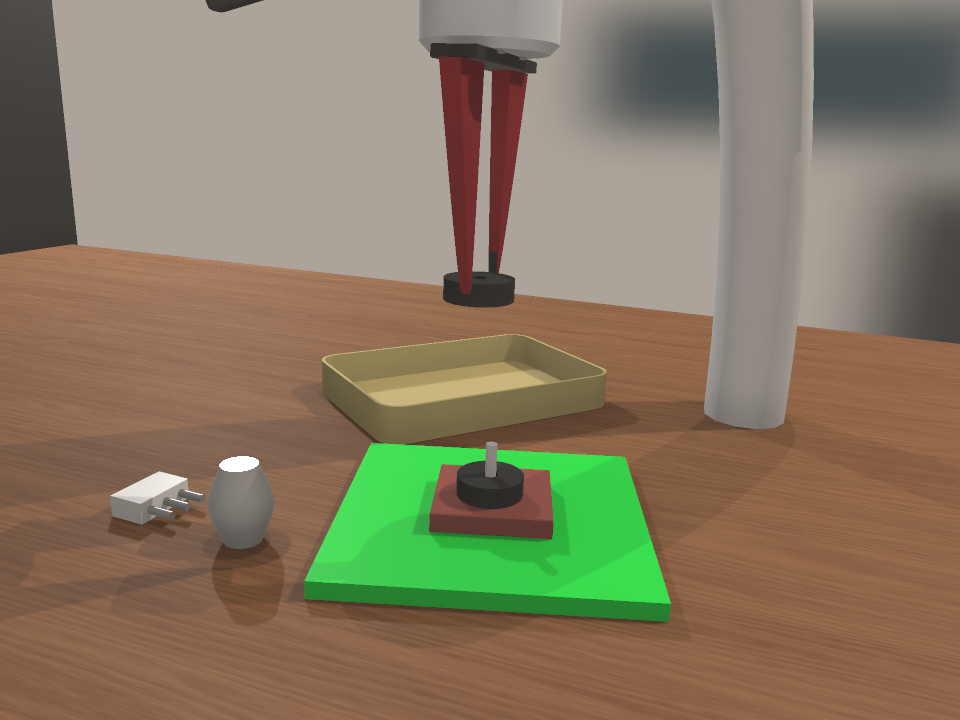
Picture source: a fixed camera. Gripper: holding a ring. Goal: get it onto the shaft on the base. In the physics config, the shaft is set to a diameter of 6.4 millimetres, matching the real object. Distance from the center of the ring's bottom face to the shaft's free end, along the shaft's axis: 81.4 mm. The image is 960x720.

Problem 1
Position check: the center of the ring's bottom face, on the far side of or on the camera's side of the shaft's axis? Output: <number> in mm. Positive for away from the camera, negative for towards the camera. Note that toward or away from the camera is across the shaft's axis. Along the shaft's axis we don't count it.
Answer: 3.3
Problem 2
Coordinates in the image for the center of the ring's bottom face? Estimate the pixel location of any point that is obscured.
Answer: (478, 299)
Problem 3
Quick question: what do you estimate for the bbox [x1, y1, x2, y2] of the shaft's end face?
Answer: [486, 441, 497, 446]
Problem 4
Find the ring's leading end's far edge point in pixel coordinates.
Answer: (479, 292)
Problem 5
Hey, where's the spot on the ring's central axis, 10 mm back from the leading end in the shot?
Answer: (479, 281)
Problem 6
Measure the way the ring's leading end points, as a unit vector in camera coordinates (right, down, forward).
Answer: [-0.04, 0.96, 0.28]
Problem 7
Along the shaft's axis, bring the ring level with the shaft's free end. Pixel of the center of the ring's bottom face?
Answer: (473, 440)
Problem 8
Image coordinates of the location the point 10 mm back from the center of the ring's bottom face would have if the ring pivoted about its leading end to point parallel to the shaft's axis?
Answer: (479, 281)
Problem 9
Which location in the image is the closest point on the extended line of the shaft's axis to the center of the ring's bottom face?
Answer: (498, 302)
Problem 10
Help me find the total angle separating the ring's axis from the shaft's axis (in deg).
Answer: 0.3°
